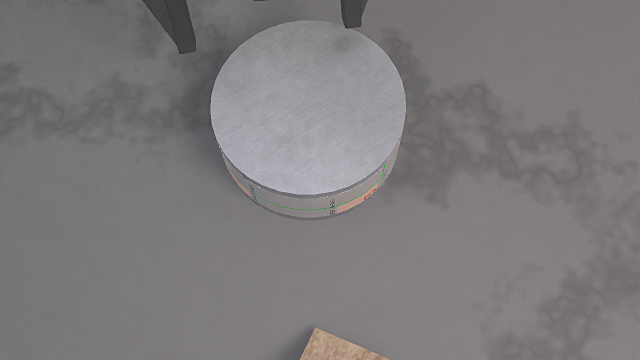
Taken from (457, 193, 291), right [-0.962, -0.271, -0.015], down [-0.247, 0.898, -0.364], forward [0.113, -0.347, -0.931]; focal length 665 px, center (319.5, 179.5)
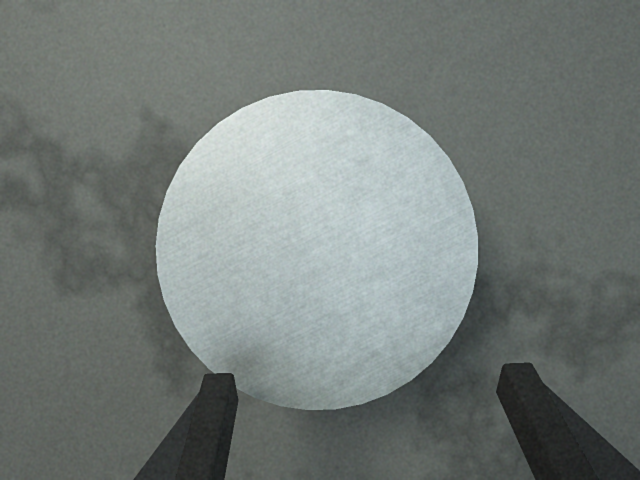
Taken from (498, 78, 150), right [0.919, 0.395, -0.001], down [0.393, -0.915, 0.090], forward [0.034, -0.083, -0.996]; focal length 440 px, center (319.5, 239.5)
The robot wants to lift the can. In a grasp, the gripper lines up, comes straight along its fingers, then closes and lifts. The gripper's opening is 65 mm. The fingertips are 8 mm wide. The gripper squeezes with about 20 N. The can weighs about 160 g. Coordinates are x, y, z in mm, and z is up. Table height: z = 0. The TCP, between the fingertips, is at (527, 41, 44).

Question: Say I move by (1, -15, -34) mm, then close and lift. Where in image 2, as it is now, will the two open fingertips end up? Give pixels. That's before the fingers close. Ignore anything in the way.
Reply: (243, 384) and (441, 377)

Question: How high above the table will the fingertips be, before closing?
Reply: 10 mm

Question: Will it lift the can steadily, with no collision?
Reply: No

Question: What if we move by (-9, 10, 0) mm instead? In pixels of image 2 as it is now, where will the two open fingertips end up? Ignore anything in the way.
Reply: (217, 334) and (482, 325)
